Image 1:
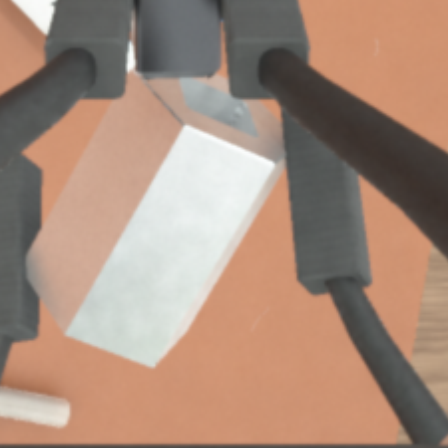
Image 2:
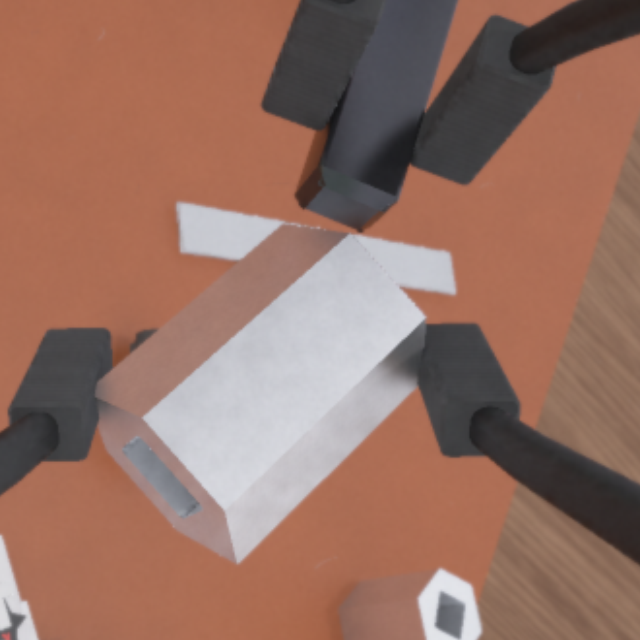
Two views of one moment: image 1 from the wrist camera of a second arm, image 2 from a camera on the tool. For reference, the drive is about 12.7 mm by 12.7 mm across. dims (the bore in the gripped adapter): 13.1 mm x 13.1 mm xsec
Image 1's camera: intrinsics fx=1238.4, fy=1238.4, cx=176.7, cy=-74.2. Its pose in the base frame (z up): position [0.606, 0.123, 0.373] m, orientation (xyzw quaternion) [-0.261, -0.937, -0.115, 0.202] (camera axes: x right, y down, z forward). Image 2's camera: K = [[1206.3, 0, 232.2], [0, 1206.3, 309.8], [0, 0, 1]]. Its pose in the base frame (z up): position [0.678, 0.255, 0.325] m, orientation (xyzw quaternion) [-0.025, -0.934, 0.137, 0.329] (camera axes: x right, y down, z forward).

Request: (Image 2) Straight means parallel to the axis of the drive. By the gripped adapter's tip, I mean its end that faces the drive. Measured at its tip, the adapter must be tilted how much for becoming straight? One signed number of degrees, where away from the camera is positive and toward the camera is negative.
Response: -7.1°
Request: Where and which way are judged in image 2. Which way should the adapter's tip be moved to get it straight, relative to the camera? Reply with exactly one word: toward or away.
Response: toward
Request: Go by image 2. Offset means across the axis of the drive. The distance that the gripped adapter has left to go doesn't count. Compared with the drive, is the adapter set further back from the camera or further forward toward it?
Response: Further back
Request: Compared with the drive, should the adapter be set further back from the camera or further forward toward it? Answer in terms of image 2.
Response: Further forward
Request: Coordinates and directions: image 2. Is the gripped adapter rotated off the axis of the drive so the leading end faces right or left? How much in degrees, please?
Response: right, 27.1 degrees
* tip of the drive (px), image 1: x=175, y=66
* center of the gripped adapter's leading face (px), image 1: x=217, y=104
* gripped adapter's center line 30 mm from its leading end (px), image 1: x=131, y=254
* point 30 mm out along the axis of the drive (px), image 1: x=175, y=238
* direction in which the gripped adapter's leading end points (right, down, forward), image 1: [0.47, -0.85, -0.23]
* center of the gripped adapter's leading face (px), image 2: x=354, y=300
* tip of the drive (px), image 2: x=341, y=209
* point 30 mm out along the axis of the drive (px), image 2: x=281, y=398
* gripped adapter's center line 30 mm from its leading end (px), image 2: x=211, y=432
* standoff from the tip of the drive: 9.9 mm
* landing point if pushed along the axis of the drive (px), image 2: x=372, y=242
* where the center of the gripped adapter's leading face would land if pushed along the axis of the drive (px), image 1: x=218, y=47
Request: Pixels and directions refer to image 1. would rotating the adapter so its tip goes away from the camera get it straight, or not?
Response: no
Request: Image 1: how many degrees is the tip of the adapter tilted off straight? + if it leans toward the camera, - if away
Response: -3.6°
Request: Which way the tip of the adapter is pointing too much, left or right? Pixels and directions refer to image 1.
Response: It points too much to the right.
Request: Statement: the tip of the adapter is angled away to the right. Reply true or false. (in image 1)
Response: true
